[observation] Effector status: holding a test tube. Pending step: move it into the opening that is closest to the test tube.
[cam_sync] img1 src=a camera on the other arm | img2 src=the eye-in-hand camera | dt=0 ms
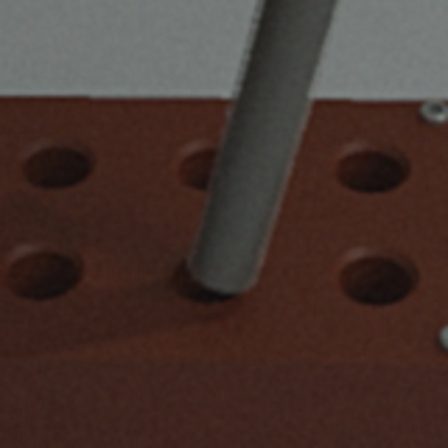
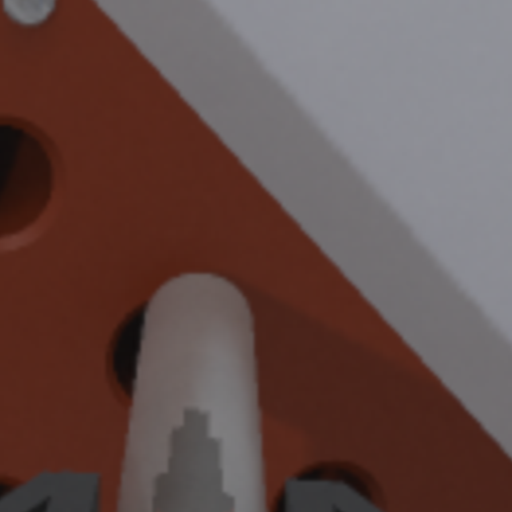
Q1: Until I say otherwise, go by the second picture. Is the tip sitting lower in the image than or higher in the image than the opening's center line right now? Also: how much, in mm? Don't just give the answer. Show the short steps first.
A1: Tip at (198, 324), opening at (170, 359)
Gap along the axis ≈ 4.1 mm
Pushed straight in, it lands at (188, 315)
Its miss has a component of 42.7 px up in the image
Scale that way ≈ 7.97 px/mm
Offset = 42.7 / 7.97 = 5.4 mm
Answer: Higher, 5.4 mm

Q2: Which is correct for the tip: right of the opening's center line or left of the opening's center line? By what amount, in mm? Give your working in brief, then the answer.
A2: Tip at (198, 324), opening at (170, 359)
Gap along the axis ≈ 4.1 mm
Pushed straight in, it lands at (188, 315)
Its miss has a component of 18.8 px right
Scale that way ≈ 8.0 px/mm
Offset = 18.8 / 8.0 = 2.4 mm
Answer: Right, 2.4 mm

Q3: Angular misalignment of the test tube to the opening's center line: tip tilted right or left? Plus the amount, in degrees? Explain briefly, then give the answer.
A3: Tip at (198, 324)
50 mm back along its center line: (194, 434)
If it were straight, that would be at (340, 456)
The difference has a component of 140.2 px left
At about 9.82 px/mm, that's 140.2 / 9.82 = 14.3 mm
Its rear end leans asin(14.3 / 50) = 17° that way, so its tip points right
Answer: Right, 17 deg
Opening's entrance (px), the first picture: (207, 272)
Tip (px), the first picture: (220, 275)
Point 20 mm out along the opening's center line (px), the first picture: (208, 180)
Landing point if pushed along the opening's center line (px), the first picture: (220, 293)
